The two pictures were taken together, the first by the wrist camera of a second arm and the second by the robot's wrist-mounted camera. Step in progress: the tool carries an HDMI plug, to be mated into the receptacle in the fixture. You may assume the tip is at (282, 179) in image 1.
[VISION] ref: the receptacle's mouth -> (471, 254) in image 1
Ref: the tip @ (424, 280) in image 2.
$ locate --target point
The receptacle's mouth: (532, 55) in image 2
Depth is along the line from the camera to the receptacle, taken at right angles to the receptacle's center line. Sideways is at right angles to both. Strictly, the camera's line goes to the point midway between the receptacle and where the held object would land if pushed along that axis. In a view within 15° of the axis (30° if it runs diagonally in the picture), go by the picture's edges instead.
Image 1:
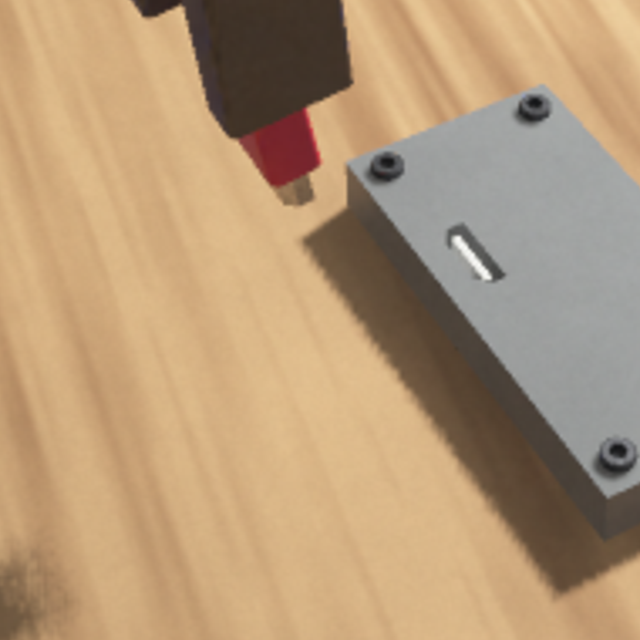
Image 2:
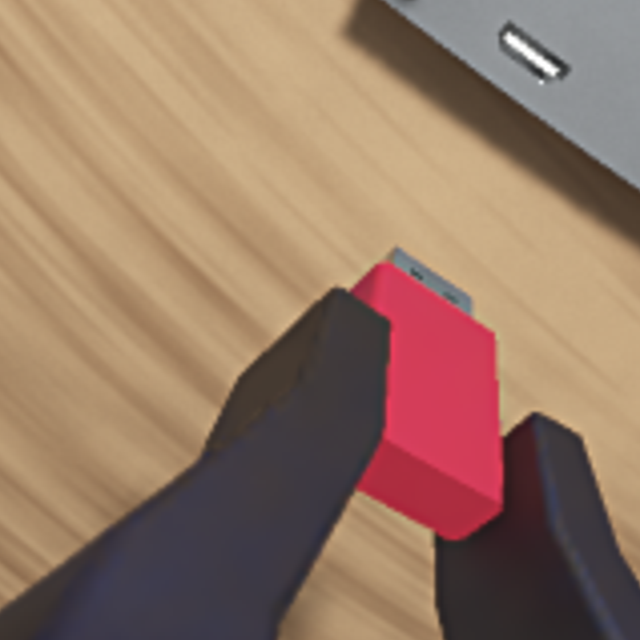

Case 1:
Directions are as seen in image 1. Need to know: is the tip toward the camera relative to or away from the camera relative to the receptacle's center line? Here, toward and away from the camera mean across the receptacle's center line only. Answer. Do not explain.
toward

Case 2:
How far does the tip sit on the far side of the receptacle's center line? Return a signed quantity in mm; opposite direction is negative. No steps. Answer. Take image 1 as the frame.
-15.2
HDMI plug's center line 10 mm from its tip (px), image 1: (268, 134)

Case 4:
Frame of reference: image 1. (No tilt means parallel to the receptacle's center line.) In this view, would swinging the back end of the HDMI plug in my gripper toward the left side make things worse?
Yes

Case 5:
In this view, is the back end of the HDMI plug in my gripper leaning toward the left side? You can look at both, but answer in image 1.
Yes
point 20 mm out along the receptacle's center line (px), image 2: (555, 83)
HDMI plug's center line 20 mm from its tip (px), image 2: (418, 362)
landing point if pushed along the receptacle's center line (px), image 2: (410, 198)

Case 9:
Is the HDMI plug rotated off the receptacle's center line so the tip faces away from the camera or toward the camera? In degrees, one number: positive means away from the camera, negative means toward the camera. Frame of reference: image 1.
3
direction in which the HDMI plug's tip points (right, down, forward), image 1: [0.14, 0.69, 0.71]

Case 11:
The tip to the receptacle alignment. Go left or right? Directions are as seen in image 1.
right

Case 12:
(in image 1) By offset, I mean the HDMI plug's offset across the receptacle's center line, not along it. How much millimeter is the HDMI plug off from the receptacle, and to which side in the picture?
29.8 mm to the left
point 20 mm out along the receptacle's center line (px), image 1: (472, 169)
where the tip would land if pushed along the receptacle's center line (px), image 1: (294, 329)
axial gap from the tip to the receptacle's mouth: 34.3 mm
